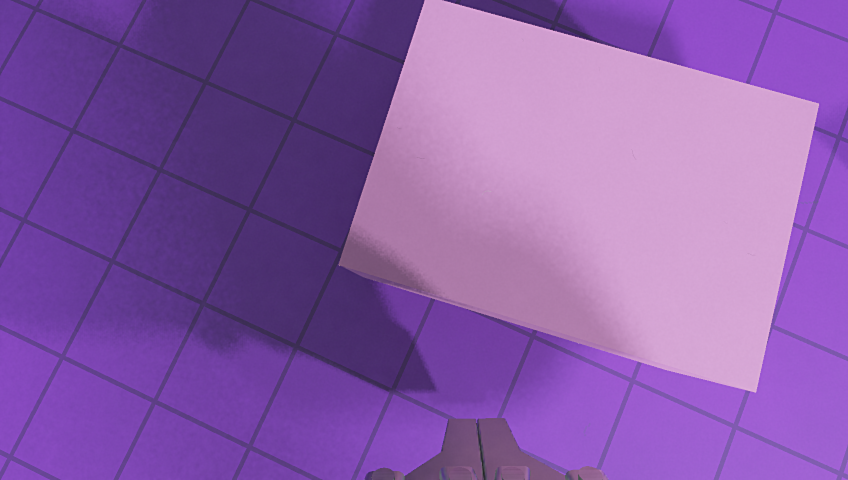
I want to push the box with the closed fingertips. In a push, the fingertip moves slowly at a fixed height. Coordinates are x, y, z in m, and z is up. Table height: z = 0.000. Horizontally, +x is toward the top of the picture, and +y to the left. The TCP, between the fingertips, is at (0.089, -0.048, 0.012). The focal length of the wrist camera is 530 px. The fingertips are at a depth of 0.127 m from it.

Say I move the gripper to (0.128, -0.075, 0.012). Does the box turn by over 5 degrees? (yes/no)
yes
